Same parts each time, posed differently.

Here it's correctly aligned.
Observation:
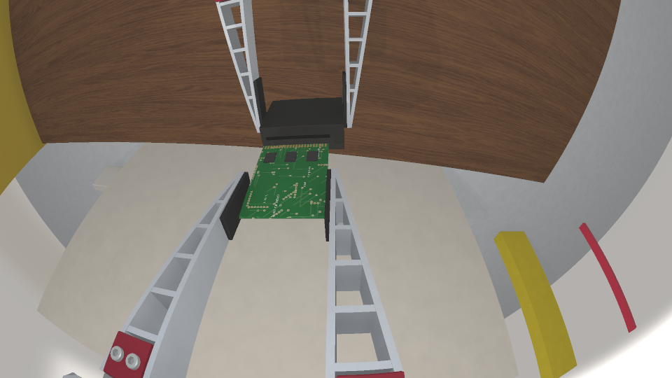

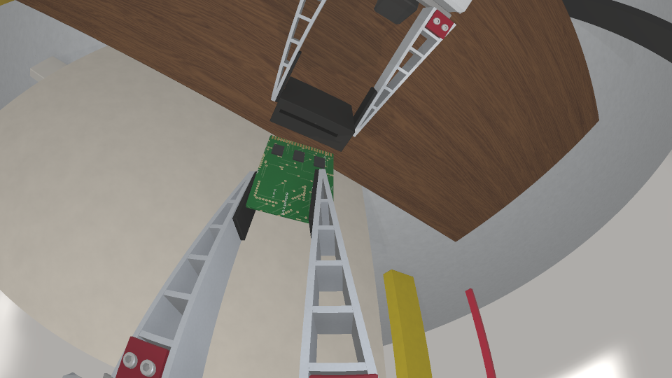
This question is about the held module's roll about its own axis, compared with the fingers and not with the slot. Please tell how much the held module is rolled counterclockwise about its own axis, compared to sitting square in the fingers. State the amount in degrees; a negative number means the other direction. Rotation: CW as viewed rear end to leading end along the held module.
-23.0
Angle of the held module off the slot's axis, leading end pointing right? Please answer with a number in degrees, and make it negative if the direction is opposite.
0.0
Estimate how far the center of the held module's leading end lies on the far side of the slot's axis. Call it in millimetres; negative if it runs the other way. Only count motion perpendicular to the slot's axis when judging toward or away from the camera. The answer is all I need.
7

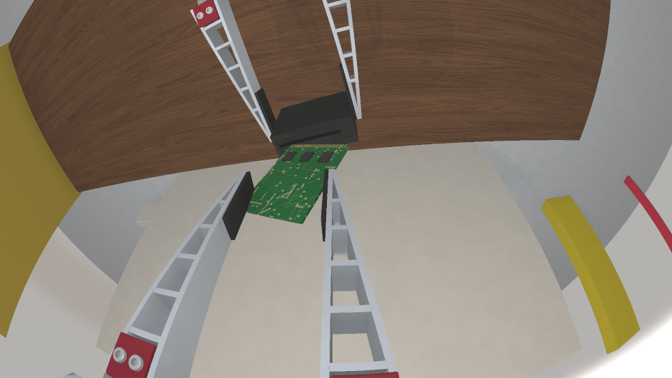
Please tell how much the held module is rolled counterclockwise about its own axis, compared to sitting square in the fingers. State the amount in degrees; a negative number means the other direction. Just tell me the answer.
14.6
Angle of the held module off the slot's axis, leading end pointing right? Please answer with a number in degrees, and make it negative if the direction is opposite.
22.3
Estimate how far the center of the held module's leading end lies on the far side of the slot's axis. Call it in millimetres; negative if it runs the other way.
-4

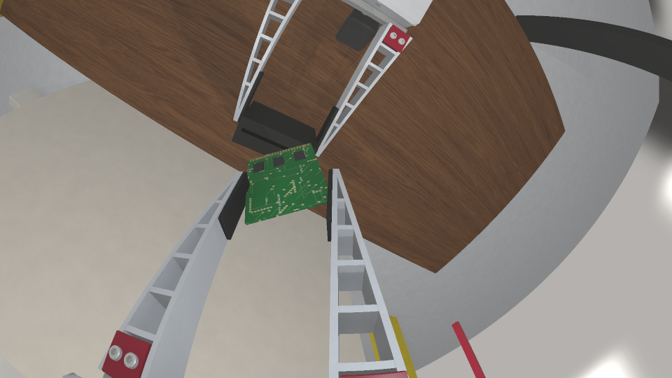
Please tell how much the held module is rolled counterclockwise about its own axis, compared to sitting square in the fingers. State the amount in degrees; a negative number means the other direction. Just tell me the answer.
6.7
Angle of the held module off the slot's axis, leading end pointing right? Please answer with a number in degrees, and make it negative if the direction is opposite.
-8.5
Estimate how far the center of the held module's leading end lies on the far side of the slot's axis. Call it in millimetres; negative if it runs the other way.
3
